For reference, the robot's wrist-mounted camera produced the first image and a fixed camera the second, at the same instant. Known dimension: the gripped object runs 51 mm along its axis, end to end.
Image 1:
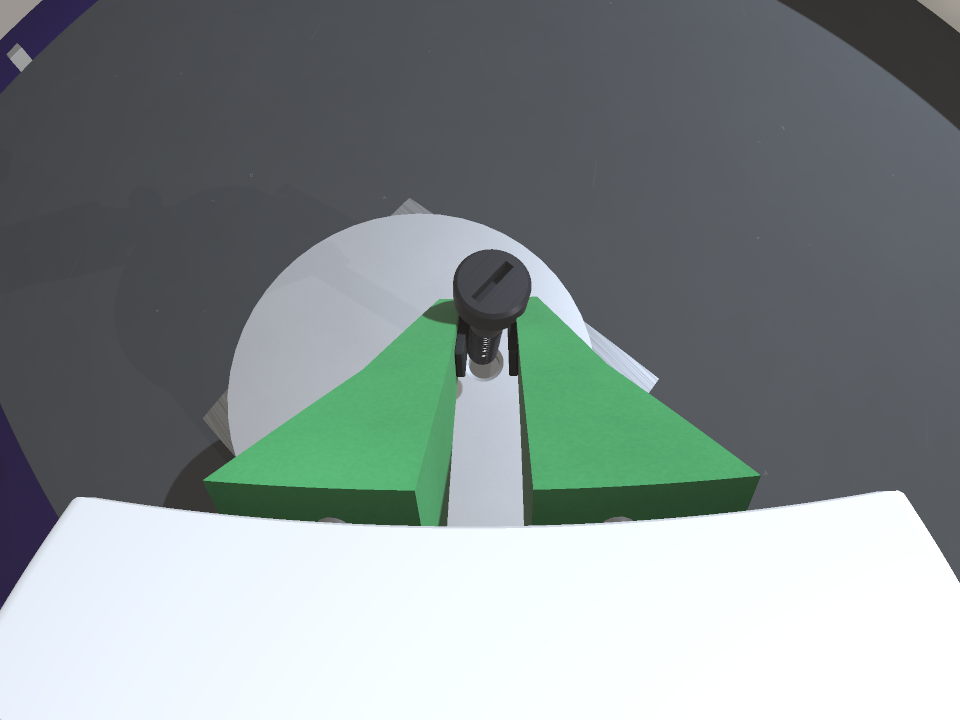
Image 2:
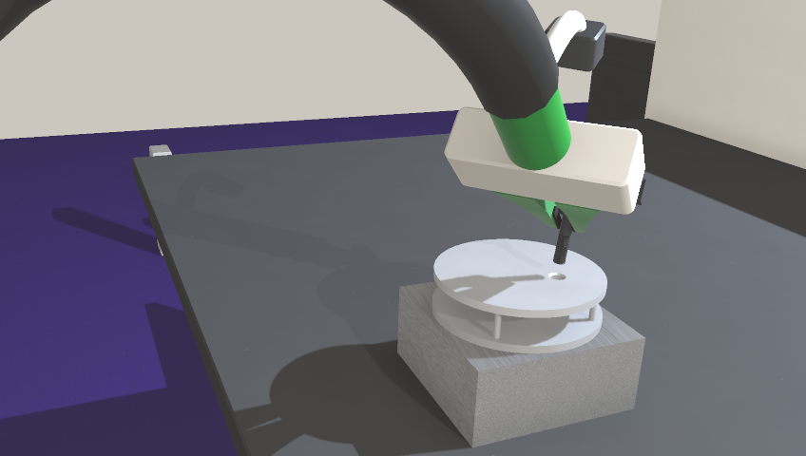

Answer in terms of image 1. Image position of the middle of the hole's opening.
[483, 362]
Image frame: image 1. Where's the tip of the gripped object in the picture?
[482, 351]
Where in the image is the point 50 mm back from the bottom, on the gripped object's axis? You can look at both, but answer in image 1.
[492, 283]
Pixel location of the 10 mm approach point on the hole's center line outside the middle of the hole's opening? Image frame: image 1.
[482, 353]
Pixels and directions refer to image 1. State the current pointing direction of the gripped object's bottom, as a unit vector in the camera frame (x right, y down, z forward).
[-0.03, 0.31, 0.95]
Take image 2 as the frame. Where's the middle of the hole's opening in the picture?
[557, 276]
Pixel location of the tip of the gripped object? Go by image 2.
[558, 262]
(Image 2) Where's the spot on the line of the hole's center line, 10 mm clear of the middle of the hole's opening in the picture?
[558, 264]
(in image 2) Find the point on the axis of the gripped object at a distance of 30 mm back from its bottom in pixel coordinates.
[566, 227]
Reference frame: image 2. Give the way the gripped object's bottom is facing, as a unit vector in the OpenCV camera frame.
[-0.12, 0.91, 0.39]
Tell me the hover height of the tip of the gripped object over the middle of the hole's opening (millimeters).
12.4 mm
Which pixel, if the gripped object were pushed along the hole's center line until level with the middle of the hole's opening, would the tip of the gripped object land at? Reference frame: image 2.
[557, 276]
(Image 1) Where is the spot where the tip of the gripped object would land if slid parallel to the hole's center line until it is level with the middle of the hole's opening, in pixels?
[483, 362]
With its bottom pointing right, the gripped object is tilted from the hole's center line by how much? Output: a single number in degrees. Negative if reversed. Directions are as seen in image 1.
-5
